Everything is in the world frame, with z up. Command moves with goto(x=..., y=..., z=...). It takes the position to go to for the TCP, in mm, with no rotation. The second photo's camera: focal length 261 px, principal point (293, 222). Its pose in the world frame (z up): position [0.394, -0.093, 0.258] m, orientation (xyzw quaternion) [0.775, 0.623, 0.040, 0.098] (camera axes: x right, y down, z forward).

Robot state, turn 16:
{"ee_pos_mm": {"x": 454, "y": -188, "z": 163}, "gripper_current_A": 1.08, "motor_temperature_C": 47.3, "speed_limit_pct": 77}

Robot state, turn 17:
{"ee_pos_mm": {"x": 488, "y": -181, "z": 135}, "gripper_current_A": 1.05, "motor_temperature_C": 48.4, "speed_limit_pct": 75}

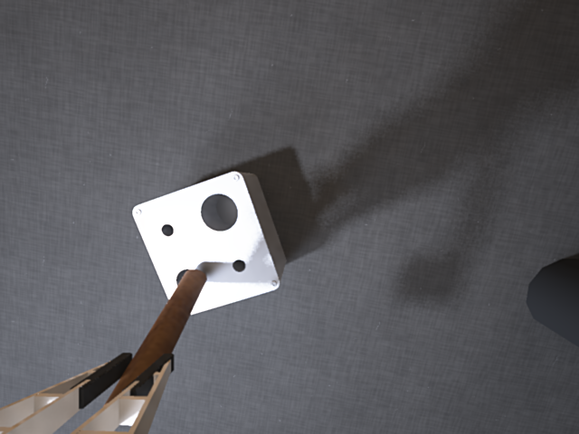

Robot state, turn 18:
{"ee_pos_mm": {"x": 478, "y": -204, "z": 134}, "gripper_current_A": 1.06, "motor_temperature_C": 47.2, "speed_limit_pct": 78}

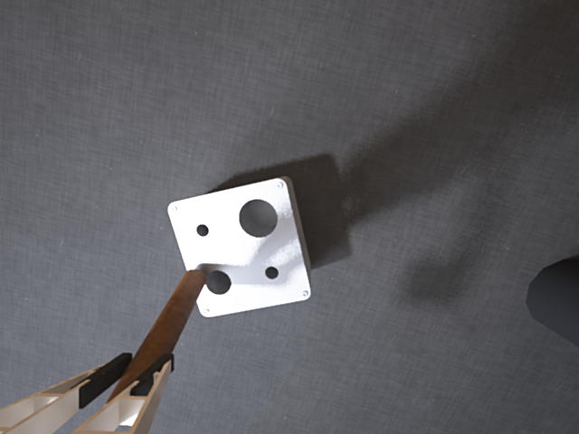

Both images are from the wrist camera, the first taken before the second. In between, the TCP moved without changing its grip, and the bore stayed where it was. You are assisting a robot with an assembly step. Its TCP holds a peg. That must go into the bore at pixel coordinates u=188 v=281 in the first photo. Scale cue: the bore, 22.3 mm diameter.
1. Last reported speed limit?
78%

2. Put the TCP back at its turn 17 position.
goto(x=488, y=-181, z=135)
